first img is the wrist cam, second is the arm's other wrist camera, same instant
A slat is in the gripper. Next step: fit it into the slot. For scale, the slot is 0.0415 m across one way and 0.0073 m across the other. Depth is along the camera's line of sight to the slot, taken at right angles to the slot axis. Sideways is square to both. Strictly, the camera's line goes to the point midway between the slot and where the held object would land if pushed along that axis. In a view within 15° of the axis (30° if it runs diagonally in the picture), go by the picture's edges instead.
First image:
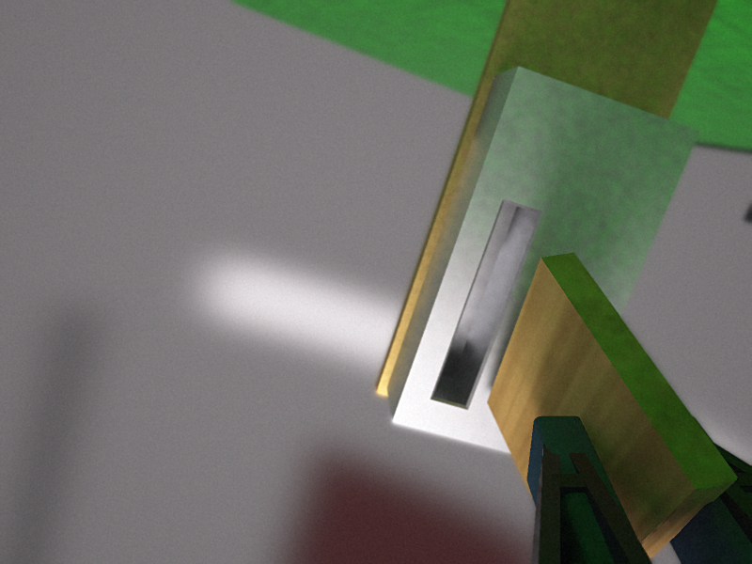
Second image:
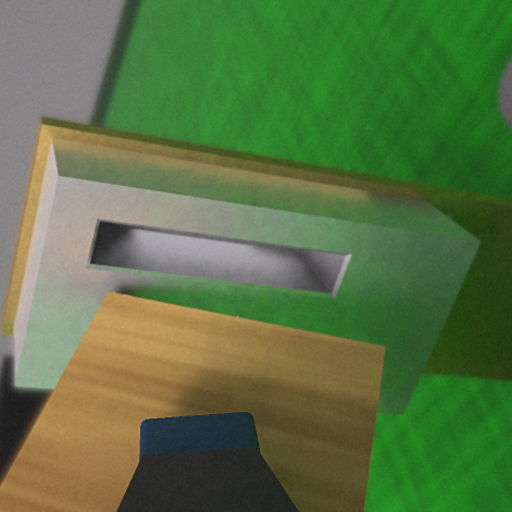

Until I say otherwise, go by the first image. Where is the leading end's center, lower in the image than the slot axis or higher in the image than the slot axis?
Lower
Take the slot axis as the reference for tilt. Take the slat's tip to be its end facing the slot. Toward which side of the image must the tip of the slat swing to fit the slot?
Right
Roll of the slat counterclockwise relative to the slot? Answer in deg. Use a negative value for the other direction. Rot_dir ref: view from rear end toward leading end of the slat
19
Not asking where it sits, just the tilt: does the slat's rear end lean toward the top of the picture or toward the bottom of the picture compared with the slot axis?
Down
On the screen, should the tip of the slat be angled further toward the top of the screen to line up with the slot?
No
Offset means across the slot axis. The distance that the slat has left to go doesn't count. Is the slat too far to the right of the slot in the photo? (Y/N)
Y
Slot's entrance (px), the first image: (484, 308)
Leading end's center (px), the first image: (524, 336)
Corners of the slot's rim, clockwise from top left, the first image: (504, 202), (540, 213), (466, 407), (433, 397)
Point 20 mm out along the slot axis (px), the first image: (512, 343)
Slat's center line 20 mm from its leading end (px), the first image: (579, 434)
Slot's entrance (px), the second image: (223, 261)
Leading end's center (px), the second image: (238, 329)
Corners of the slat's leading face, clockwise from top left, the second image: (108, 290), (385, 345), (381, 373), (113, 316)
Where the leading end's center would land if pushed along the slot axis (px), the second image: (215, 286)
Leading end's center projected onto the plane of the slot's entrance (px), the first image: (506, 315)
